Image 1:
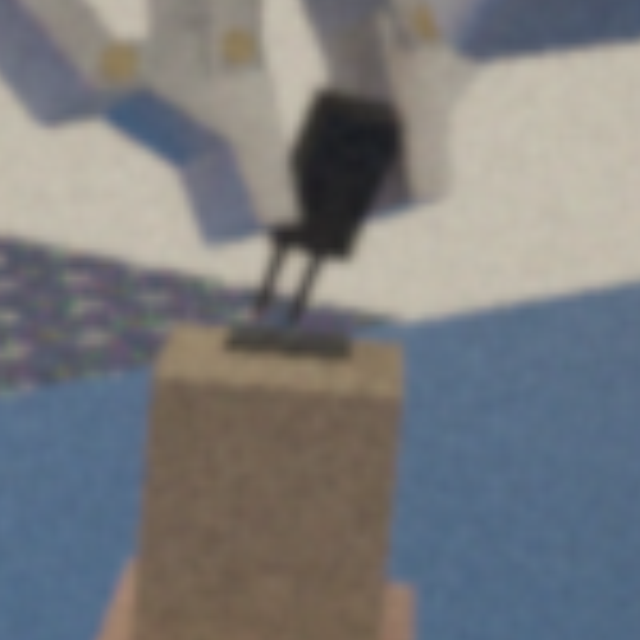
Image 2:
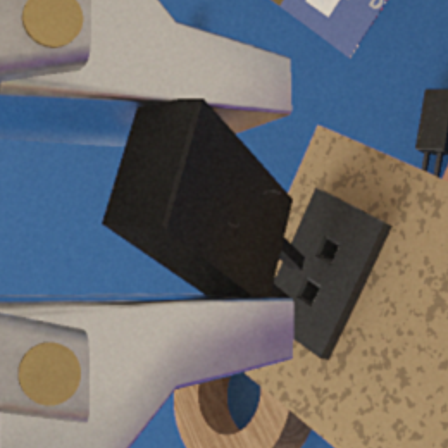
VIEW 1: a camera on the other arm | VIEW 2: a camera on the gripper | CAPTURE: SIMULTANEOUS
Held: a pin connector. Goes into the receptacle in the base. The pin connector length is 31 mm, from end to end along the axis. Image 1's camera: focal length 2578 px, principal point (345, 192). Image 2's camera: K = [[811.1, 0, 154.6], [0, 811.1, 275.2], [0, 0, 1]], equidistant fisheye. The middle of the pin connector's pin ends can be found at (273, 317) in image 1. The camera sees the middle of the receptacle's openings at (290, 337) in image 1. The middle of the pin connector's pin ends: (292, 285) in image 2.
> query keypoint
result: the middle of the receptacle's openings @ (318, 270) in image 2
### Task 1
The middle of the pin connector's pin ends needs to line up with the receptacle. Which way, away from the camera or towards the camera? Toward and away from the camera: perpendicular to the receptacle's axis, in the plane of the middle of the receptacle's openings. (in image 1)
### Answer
towards
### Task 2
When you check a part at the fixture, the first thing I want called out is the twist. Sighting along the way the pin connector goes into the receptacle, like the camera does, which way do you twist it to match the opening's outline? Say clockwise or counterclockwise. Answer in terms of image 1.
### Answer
clockwise
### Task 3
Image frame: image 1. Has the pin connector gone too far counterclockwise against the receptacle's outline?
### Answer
Yes
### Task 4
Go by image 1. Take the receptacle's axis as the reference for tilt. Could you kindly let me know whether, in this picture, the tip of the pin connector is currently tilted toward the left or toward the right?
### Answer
The tip is tilted toward the left.
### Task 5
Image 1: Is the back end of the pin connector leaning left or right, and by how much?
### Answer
Right, 16.4°
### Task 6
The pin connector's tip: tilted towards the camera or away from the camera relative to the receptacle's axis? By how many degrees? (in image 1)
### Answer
away, 14.2 degrees
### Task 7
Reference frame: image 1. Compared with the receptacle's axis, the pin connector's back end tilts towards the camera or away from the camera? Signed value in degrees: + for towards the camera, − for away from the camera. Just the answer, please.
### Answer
14.2
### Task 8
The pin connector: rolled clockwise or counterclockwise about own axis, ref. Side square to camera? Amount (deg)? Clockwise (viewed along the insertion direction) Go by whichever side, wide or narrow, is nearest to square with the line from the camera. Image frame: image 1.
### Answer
Can't tell exactly from this view: probably between 16.0 degrees clockwise and 42.0 degrees counterclockwise. I'd look again from closer, or from another side.
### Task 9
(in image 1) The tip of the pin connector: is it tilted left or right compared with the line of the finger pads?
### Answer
left
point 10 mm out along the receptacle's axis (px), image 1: (297, 260)
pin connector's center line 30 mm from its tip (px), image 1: (358, 113)
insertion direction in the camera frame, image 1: [-0.09, 0.99, 0.13]
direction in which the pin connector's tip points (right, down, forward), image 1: [-0.36, 0.86, 0.35]
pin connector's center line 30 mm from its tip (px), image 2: (158, 166)
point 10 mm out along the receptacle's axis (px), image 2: (256, 254)
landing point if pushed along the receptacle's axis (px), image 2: (305, 288)
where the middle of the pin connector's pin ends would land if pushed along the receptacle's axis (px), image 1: (271, 334)
